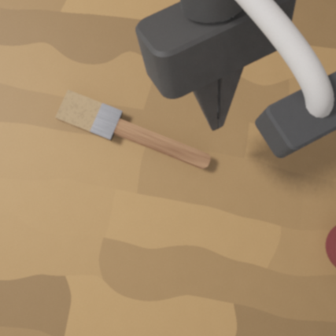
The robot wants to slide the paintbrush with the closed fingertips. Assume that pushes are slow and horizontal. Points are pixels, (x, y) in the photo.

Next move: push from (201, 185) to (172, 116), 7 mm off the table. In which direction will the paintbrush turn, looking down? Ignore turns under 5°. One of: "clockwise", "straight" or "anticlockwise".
anticlockwise
